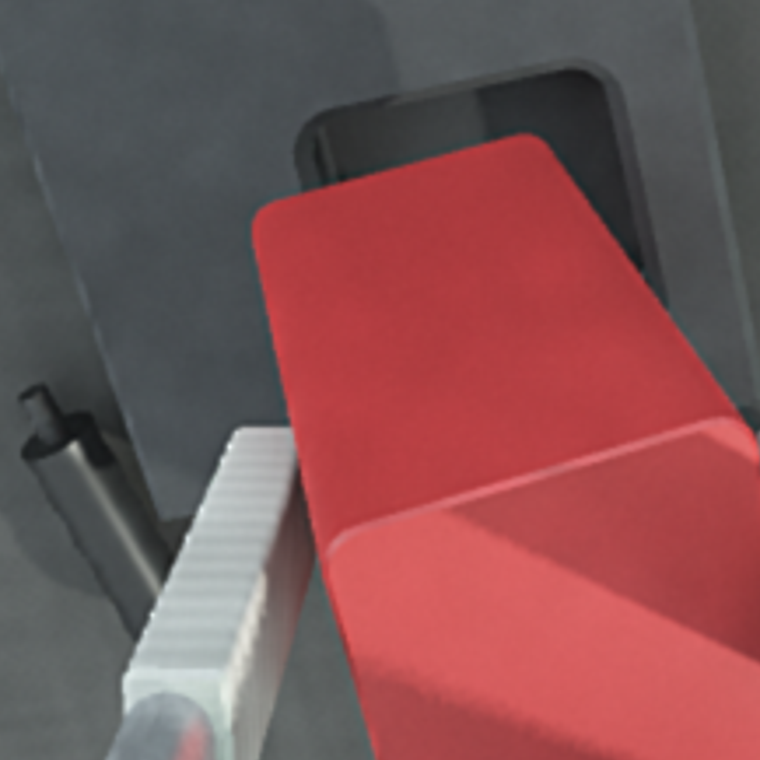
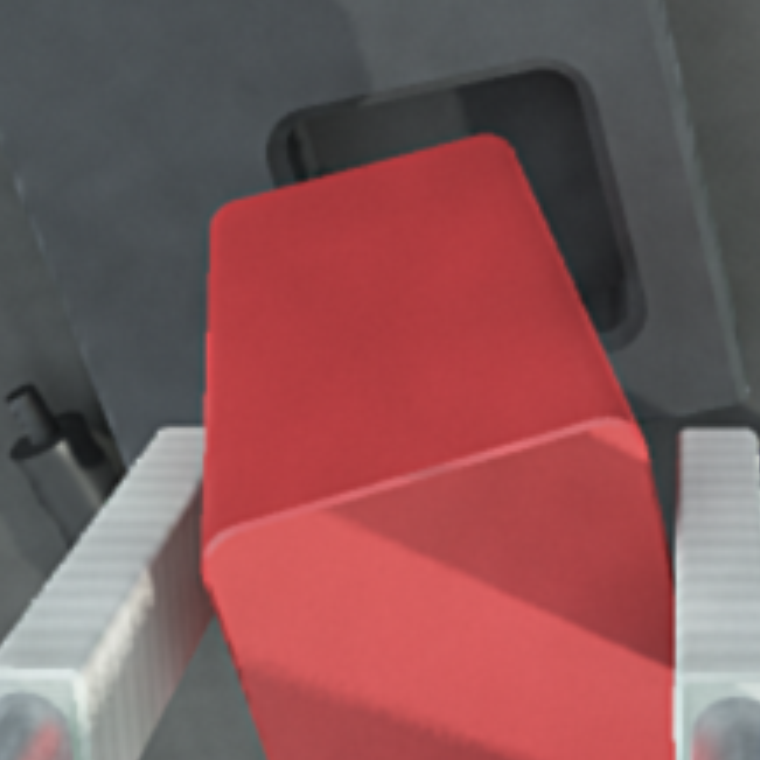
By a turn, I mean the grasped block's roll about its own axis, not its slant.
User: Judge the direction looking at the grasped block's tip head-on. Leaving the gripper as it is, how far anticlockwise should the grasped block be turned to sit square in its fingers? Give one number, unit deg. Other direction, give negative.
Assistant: +11.0
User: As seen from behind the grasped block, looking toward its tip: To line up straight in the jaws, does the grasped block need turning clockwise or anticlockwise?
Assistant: Clockwise
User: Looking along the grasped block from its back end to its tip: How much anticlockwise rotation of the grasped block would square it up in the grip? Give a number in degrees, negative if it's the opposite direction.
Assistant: -11.0
